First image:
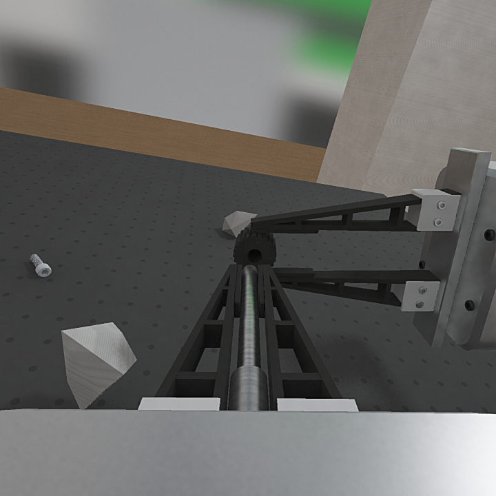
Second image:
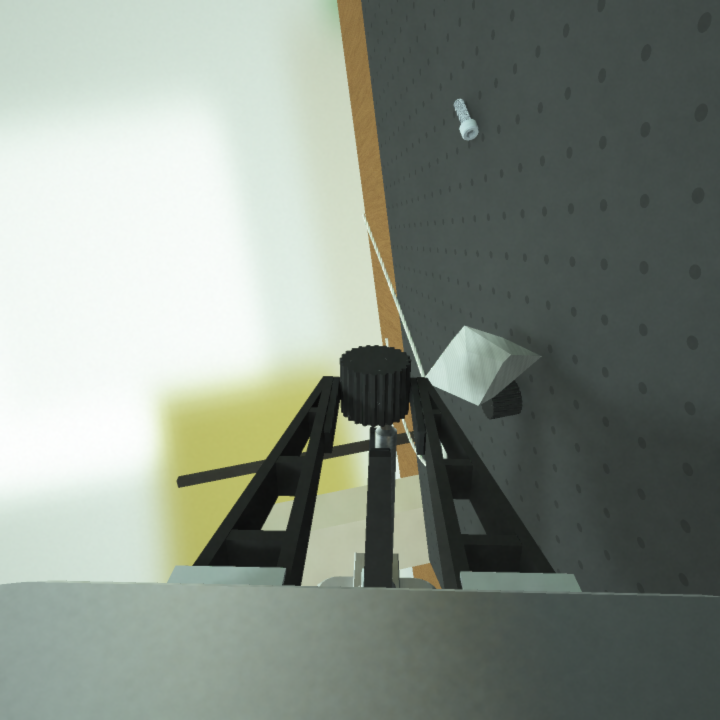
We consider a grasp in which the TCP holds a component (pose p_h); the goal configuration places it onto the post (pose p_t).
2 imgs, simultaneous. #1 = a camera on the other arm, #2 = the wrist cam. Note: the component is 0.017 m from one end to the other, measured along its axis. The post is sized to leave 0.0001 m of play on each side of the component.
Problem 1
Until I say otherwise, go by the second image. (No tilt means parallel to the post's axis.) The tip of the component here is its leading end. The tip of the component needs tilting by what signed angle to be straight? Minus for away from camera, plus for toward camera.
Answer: +3°

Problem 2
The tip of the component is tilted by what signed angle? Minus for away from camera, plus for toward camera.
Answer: -3°

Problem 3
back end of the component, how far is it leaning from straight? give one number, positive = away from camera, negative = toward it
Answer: -3°

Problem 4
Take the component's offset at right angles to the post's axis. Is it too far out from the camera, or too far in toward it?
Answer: Too far in toward the camera, 2.3 mm.

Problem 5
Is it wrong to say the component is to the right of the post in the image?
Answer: Yes

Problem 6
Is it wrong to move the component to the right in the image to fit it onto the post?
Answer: No
